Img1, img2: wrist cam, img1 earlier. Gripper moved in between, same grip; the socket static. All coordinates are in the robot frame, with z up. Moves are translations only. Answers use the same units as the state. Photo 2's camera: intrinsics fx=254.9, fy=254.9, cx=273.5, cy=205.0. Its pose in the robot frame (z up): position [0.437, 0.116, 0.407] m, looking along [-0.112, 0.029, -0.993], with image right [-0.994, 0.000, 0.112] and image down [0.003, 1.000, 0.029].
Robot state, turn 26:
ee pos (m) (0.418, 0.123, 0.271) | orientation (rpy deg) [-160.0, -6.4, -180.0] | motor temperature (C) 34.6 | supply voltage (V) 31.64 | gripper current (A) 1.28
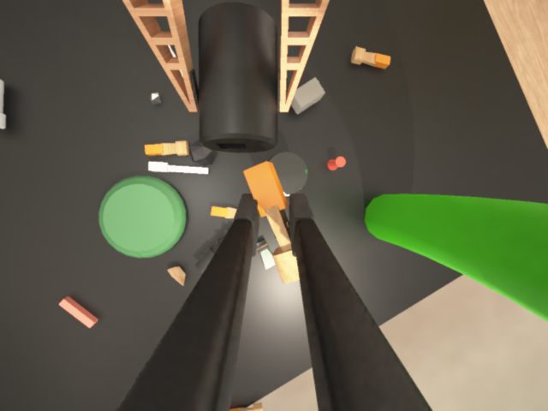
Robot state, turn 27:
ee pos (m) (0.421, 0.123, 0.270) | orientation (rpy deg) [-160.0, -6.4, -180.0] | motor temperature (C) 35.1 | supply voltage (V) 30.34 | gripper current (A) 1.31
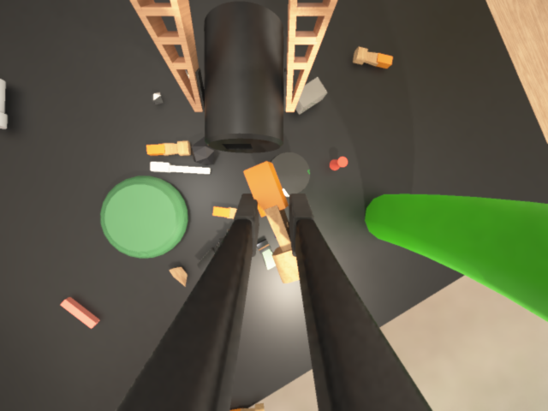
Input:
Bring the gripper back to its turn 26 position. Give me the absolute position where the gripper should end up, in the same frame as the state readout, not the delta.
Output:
(0.418, 0.123, 0.271)
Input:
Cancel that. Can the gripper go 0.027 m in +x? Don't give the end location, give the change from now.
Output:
(0.027, 0.000, 0.000)
